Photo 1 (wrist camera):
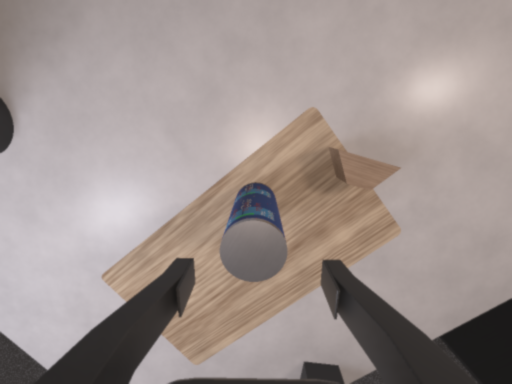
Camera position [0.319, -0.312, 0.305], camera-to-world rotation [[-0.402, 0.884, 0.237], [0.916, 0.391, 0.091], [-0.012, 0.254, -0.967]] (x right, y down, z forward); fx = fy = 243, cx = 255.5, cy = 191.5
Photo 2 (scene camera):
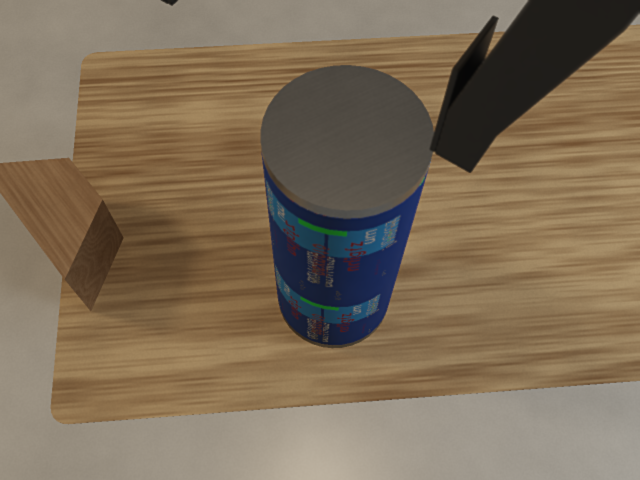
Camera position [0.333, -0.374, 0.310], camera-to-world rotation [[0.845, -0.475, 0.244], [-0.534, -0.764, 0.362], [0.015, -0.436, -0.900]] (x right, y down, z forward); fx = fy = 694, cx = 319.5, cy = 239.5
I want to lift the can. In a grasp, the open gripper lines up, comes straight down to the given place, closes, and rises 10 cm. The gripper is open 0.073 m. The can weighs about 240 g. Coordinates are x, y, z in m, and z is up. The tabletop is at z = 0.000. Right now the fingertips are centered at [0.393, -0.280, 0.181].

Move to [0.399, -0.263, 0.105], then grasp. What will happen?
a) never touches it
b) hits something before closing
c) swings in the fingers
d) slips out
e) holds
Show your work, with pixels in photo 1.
Open fingertips: [232, 234] and [314, 235]
Their height above the table: 0.105 m
Way in: a finger hits the can at [227, 258].
Answer: b
